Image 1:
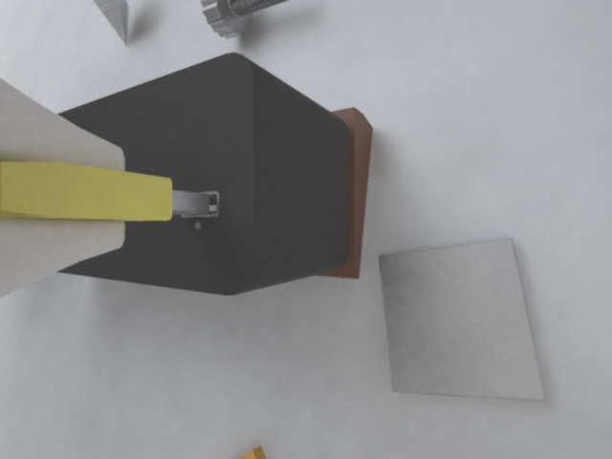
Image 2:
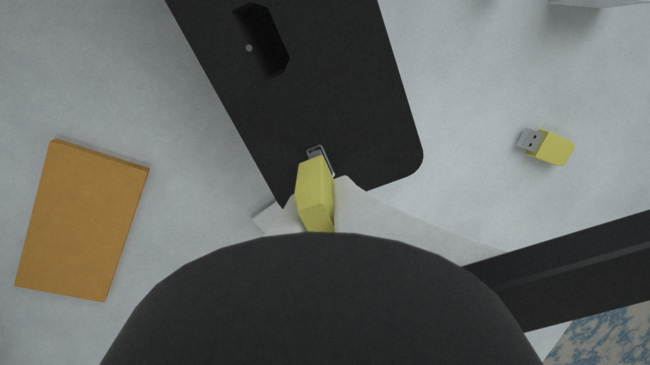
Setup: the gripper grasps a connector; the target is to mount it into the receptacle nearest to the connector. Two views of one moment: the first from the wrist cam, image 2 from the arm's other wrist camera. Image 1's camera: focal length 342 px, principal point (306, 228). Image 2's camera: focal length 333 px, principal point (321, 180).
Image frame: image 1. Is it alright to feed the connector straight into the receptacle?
Yes. It's lined up and straight, so guide it straight in.
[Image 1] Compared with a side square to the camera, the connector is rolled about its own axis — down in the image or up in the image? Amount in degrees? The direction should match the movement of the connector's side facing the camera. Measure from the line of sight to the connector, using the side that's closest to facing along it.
5.0° up
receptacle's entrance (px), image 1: (199, 204)
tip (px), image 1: (192, 204)
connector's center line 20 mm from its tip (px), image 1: (109, 198)
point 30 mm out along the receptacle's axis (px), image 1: (62, 194)
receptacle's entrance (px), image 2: (320, 163)
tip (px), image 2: (320, 165)
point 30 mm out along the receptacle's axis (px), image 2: (320, 206)
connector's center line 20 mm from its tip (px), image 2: (320, 193)
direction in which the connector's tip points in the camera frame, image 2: [0.00, -0.45, 0.89]
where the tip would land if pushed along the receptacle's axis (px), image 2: (320, 163)
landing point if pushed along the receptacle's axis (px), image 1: (199, 204)
